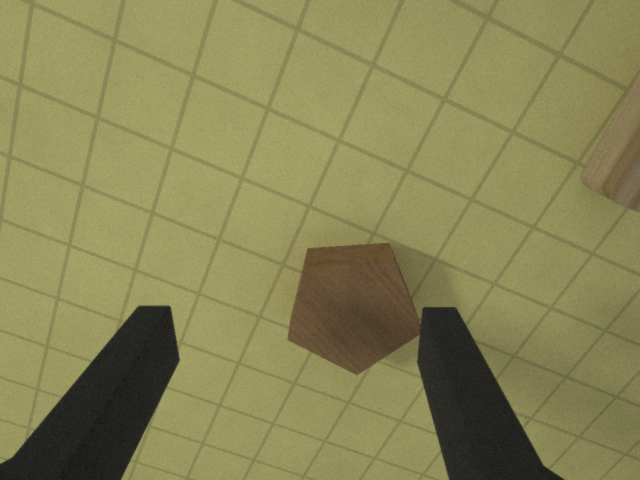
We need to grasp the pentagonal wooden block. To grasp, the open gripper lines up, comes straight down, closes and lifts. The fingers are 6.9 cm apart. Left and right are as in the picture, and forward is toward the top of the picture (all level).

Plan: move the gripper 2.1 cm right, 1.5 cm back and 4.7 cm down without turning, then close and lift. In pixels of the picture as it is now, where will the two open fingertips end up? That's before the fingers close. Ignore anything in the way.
(271, 294) and (447, 295)

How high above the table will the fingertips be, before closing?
0.9 cm

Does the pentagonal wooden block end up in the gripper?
Yes
